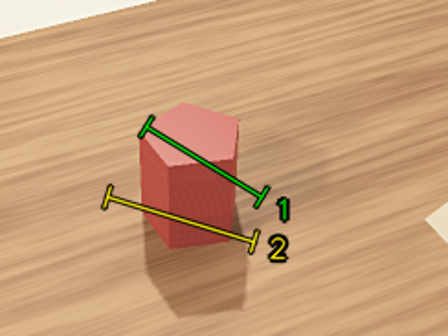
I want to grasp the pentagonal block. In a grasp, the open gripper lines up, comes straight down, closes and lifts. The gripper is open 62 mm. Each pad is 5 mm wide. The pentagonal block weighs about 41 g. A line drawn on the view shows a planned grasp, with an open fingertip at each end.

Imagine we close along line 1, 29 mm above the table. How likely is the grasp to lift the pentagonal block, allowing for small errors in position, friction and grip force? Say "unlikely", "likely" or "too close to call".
likely
